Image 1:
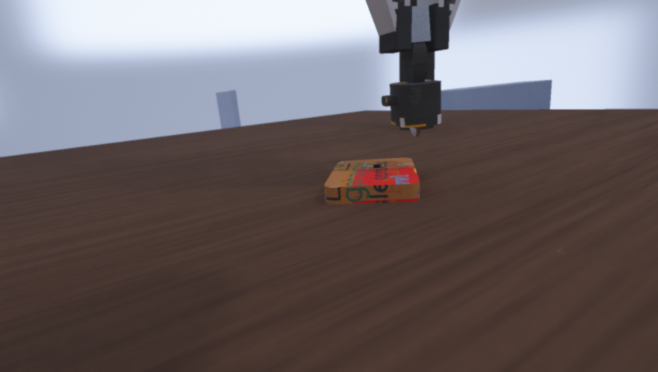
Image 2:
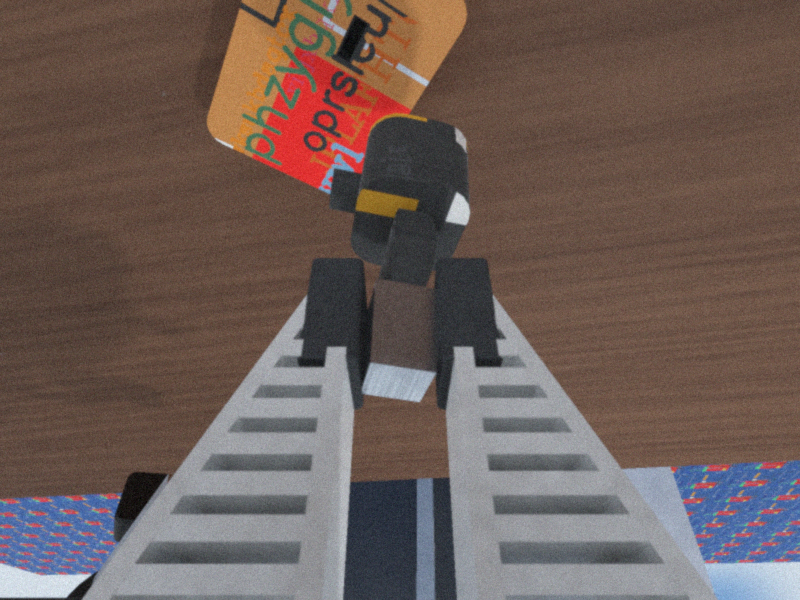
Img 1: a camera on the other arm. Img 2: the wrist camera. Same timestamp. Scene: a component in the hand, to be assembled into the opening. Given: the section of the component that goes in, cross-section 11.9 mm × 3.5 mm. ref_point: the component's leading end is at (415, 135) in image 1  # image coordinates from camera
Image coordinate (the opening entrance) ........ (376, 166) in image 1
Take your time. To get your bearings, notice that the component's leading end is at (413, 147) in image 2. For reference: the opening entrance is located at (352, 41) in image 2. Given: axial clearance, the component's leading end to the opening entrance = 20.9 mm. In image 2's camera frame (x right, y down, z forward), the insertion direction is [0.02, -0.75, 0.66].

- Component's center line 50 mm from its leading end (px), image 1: (414, 55)
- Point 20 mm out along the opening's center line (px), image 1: (375, 137)
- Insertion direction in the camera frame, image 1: [0.08, 0.96, 0.25]
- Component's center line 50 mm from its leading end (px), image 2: (404, 279)
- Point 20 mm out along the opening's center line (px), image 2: (345, 72)
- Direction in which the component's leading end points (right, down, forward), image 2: [0.06, -0.80, 0.60]
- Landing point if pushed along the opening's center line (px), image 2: (413, 111)
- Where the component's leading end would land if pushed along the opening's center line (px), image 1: (416, 166)
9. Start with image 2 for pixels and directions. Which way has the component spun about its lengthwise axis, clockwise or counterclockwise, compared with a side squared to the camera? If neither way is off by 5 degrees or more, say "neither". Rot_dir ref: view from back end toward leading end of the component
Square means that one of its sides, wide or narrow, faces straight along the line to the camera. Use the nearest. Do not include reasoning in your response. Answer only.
Clockwise
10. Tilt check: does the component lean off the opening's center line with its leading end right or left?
Right
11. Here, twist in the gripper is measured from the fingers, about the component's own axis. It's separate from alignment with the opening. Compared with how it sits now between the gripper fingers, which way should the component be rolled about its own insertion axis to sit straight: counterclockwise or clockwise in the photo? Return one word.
counterclockwise
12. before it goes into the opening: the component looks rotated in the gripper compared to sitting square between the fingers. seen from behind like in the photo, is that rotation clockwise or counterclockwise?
clockwise
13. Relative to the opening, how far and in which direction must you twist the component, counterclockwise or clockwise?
Twist it 19° clockwise.
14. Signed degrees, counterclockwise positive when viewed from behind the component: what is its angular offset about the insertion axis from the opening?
+19
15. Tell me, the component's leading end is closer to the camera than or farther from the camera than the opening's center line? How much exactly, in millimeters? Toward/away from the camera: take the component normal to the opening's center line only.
Farther, 18.6 mm
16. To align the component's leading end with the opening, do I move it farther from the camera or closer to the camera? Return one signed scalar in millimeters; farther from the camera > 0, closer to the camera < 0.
-18.6
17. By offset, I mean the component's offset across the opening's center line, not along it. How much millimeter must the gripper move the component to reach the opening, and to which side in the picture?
20.8 mm to the left
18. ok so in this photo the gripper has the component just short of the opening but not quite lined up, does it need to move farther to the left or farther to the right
farther to the left
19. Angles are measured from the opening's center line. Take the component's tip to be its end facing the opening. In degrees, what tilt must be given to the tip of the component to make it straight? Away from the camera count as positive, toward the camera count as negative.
+4°
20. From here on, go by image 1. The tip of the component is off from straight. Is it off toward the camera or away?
away
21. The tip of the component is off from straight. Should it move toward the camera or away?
toward
